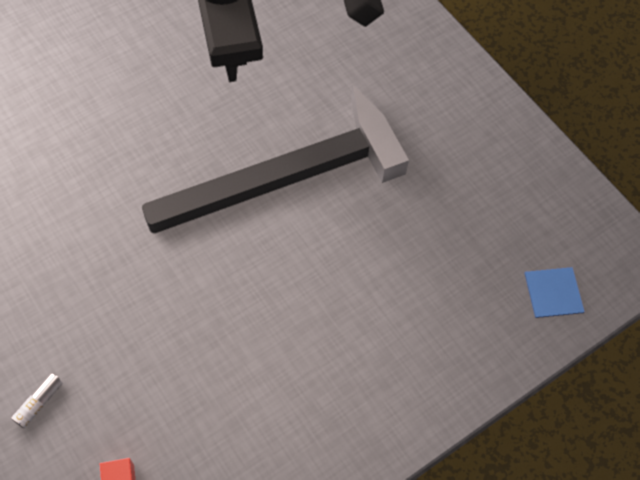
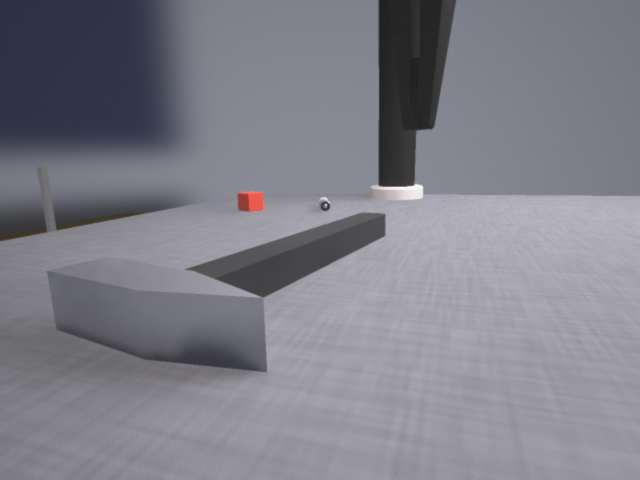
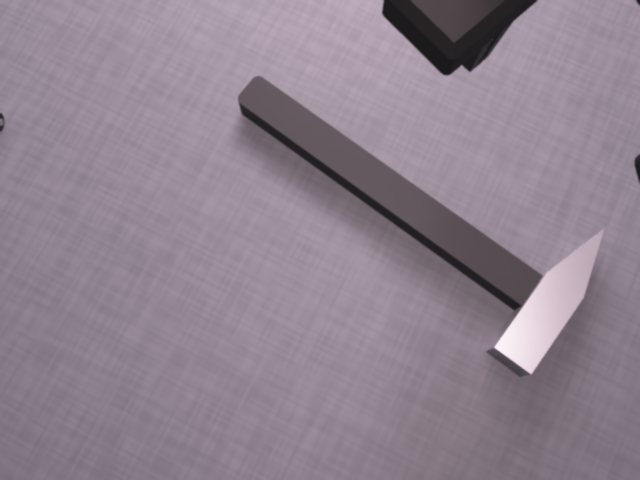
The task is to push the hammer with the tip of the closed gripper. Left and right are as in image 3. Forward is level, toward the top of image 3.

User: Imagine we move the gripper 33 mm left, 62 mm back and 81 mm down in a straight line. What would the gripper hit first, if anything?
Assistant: The hammer
